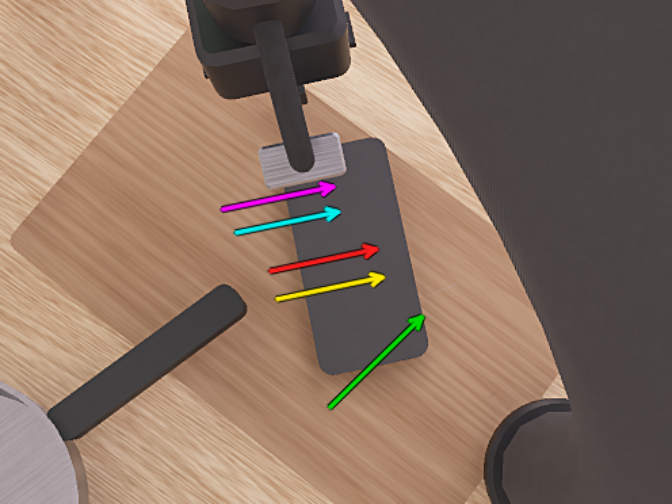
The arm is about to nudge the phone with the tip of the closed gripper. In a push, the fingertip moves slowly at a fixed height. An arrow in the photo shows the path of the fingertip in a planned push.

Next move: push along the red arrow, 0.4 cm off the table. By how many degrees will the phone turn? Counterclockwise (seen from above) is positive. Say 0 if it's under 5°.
0
